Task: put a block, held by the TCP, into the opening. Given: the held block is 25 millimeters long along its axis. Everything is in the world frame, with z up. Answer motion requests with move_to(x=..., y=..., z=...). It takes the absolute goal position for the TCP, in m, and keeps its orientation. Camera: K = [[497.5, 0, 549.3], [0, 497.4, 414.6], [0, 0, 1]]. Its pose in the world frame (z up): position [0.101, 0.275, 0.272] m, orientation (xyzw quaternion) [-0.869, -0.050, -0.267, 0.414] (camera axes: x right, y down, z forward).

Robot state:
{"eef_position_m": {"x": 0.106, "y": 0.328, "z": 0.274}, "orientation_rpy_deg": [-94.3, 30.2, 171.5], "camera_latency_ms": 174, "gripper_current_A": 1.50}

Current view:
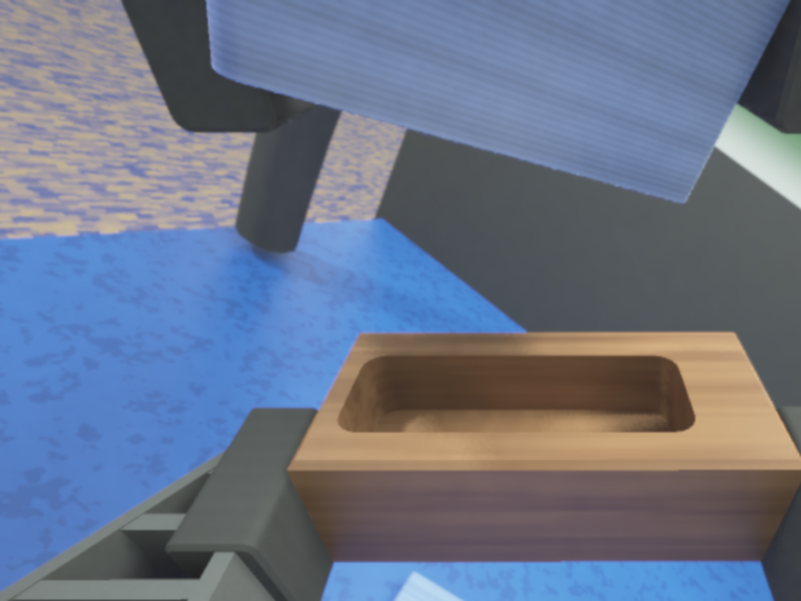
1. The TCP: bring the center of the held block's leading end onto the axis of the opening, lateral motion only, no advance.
move_to(x=0.108, y=0.326, z=0.275)
